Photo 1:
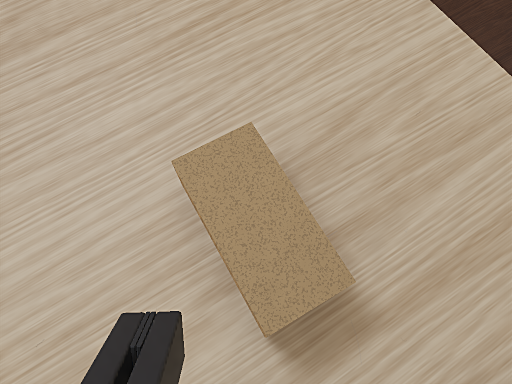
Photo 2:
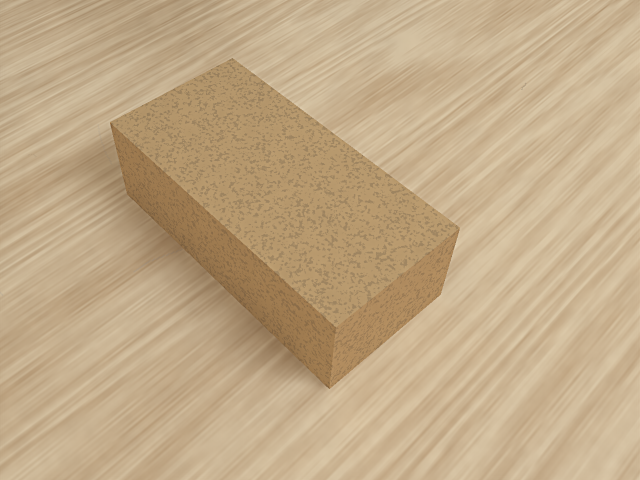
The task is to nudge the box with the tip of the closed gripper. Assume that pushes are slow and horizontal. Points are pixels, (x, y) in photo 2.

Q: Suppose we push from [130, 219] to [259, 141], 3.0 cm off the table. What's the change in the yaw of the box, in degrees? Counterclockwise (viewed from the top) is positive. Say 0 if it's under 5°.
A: -42
